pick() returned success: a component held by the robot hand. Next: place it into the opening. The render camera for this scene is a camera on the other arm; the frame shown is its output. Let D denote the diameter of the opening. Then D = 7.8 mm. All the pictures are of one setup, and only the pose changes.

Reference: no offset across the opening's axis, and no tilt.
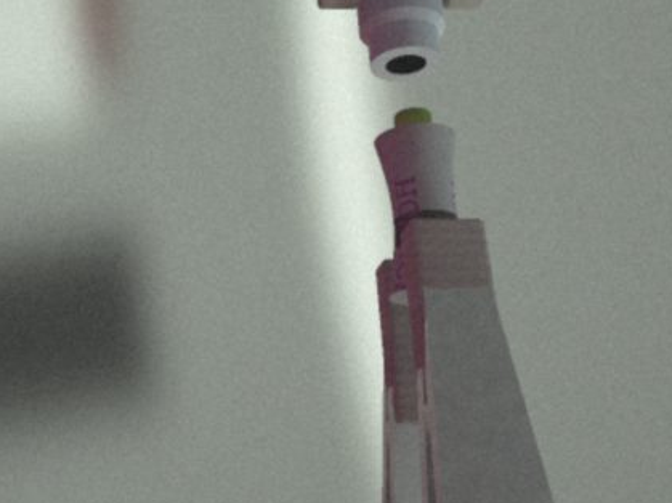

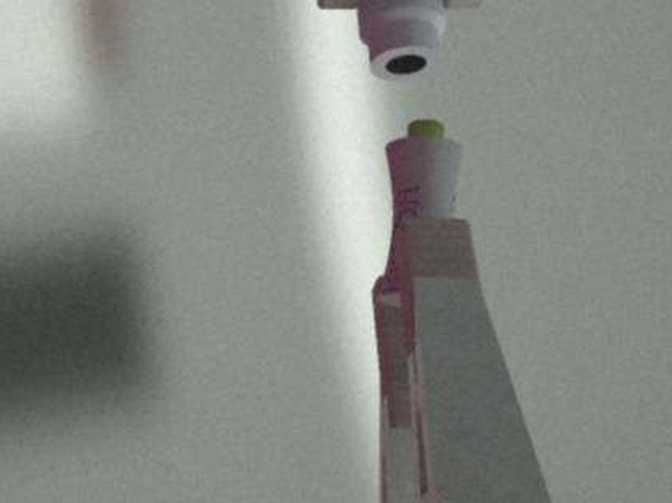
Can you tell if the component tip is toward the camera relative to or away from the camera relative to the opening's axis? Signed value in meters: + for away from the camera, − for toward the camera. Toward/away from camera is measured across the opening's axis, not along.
+0.0060
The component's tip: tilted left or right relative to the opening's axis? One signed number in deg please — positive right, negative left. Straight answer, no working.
+8
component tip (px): (425, 125)
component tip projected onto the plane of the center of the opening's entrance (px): (419, 78)

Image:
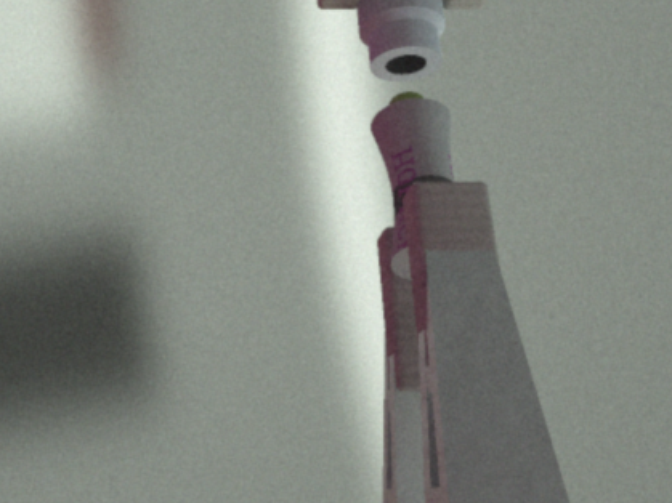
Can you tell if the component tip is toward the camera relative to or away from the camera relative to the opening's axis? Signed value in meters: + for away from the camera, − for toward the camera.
+0.0027
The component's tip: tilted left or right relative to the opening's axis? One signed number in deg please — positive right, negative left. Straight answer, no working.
-3
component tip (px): (406, 102)
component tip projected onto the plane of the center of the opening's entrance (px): (403, 72)

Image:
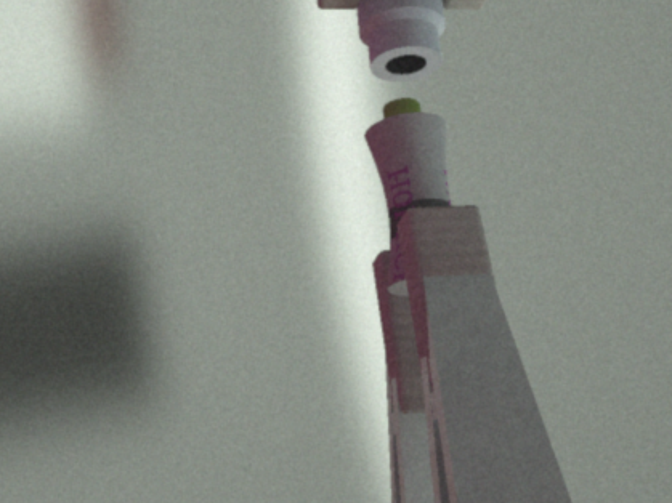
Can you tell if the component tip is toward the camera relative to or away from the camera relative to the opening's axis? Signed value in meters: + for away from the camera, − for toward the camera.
-0.0009
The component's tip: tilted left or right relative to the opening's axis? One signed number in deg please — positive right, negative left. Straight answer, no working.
-3
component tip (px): (400, 106)
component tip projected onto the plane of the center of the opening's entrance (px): (396, 63)

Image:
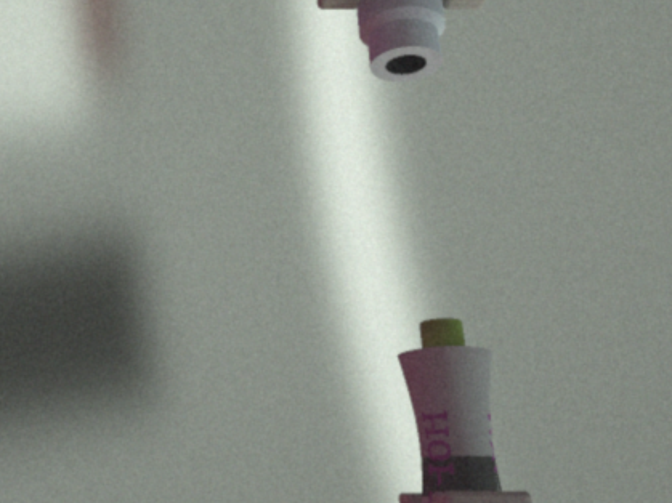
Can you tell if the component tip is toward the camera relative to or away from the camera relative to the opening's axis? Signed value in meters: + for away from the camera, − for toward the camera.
-0.0001
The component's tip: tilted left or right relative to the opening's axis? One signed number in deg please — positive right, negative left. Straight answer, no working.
0
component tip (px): (440, 322)
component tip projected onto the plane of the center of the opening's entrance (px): (408, 64)

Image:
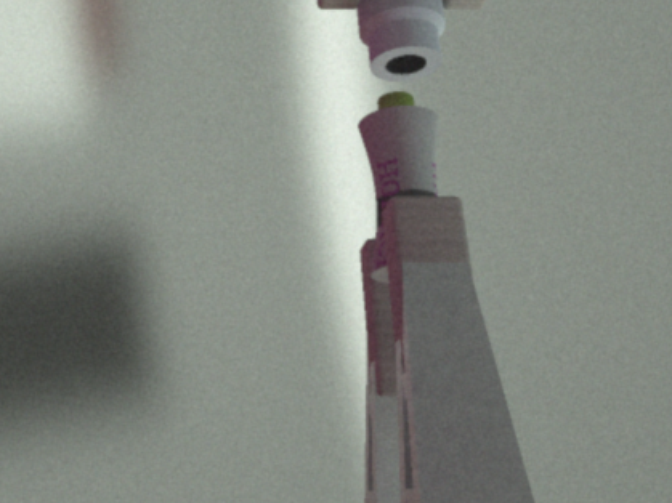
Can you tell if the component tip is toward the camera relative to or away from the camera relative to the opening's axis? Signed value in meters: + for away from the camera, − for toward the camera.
+0.0016
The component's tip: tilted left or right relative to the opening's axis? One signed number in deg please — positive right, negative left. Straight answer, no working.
0
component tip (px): (395, 99)
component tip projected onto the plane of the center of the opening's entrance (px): (392, 70)

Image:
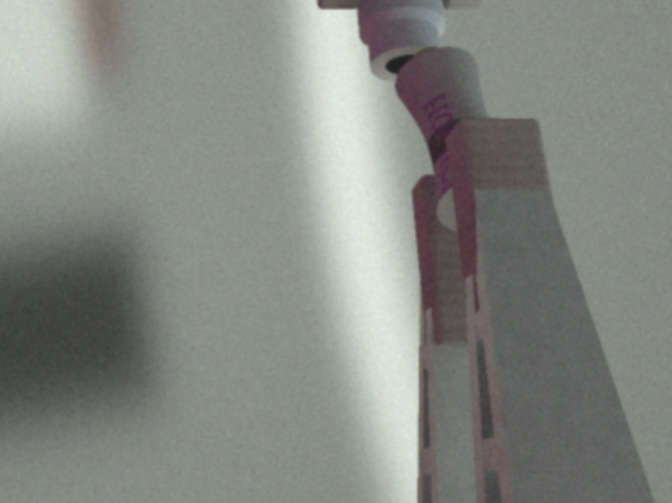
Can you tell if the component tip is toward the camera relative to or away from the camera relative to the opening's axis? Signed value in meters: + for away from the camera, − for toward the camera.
-0.0044
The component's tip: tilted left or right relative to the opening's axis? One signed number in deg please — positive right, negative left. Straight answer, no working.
-9
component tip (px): (429, 60)
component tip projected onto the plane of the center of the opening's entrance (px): (427, 50)

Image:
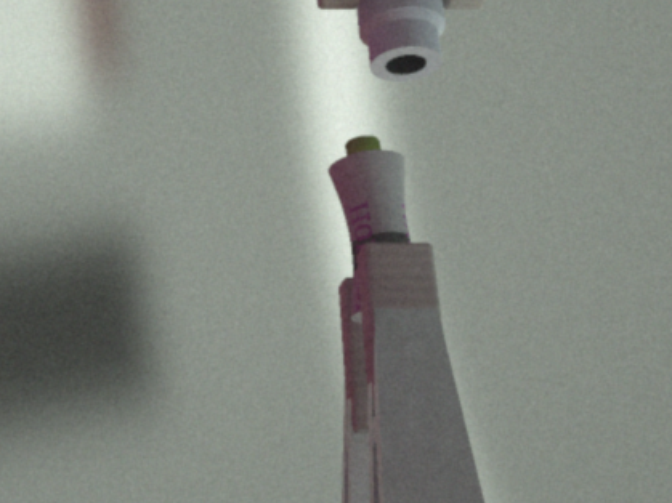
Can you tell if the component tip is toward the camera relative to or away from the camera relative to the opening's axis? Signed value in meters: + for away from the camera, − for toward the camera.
+0.0084
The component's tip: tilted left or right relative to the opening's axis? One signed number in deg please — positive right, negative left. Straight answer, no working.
-5
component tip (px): (361, 142)
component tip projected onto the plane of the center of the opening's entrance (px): (357, 90)
